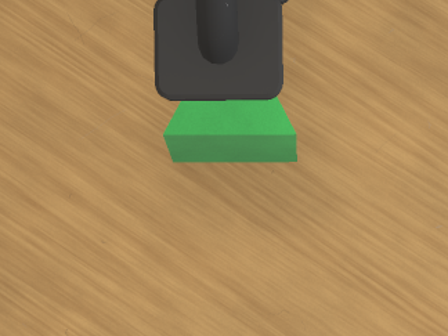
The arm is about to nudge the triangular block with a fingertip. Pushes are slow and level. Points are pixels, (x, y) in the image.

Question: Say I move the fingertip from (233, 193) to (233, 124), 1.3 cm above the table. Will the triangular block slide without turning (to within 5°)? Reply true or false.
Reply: true
